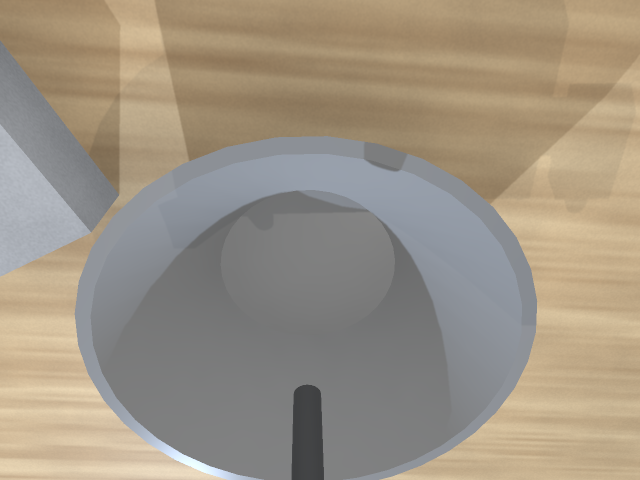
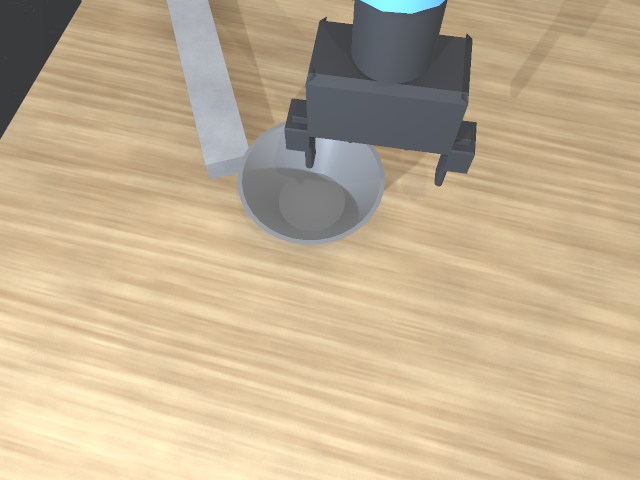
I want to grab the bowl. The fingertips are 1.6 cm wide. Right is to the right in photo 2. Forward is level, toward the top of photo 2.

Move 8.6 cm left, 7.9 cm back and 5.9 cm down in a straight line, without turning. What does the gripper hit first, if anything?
The bowl
